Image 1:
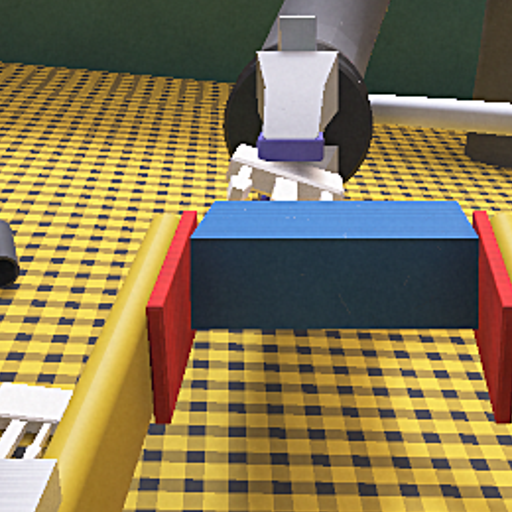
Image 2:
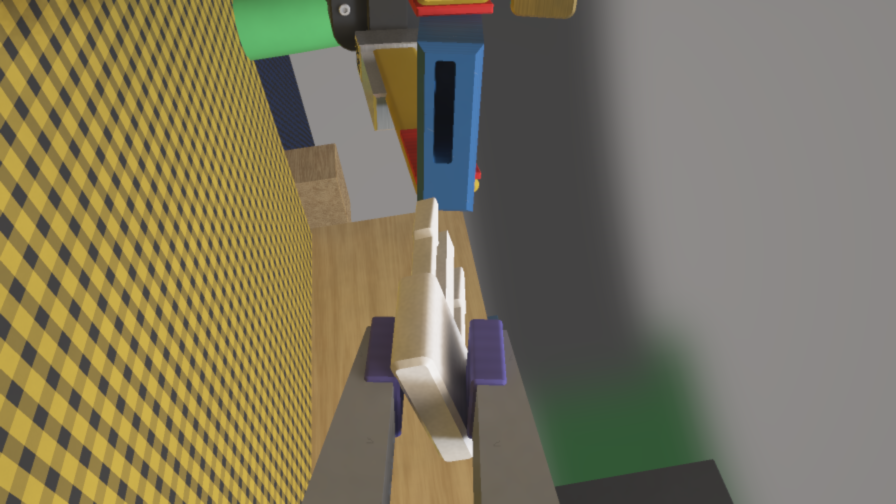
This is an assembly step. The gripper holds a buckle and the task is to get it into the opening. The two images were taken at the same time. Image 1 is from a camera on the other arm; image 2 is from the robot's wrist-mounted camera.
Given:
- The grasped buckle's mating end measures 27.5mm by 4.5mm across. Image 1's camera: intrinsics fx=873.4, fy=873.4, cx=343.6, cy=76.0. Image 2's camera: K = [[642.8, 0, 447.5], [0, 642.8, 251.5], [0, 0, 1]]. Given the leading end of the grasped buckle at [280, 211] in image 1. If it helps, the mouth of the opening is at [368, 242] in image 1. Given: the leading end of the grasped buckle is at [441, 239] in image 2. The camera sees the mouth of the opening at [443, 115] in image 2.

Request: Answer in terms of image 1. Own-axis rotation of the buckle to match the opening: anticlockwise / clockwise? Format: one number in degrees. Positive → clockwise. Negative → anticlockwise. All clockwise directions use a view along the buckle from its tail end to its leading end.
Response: 18
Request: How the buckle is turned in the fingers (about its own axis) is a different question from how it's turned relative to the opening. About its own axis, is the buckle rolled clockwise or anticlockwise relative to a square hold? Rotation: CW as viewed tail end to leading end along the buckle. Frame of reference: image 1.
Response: Anticlockwise
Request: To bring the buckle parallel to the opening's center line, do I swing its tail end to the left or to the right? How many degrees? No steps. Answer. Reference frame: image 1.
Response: Right, 2°
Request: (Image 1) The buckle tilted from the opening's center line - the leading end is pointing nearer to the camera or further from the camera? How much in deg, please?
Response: 0°
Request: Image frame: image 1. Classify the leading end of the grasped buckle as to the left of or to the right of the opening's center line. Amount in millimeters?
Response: Left, 19.4 mm
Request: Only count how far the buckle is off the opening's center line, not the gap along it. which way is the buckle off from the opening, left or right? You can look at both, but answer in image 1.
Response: left
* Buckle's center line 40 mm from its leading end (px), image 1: [286, 178]
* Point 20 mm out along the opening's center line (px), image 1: [365, 218]
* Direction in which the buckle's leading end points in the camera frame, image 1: [0.03, 0.08, -1.00]
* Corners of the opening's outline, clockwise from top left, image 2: [434, 60], [456, 61], [452, 163], [432, 163]
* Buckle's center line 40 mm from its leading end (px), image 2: [437, 374]
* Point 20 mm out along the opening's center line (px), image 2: [442, 156]
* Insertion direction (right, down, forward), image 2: [0.01, -0.63, 0.77]
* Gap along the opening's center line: 25.5 mm
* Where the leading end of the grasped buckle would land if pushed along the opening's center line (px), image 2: [442, 181]
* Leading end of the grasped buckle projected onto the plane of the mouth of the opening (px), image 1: [271, 241]
